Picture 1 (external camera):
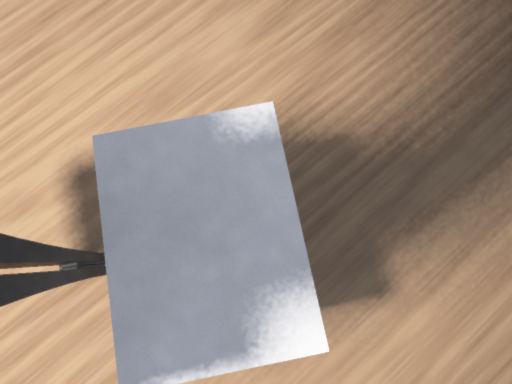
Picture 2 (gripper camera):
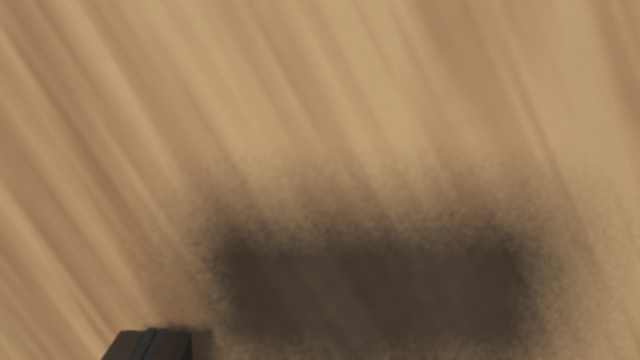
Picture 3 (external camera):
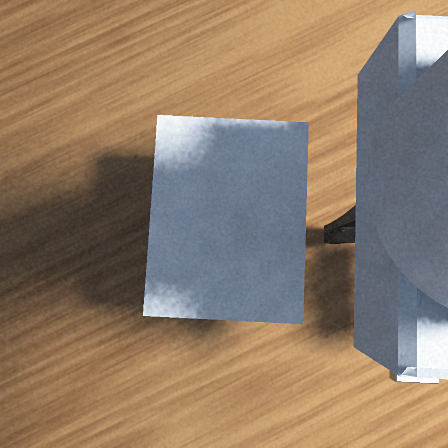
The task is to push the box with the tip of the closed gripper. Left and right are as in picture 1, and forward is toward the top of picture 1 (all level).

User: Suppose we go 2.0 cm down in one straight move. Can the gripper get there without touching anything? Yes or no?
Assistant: No
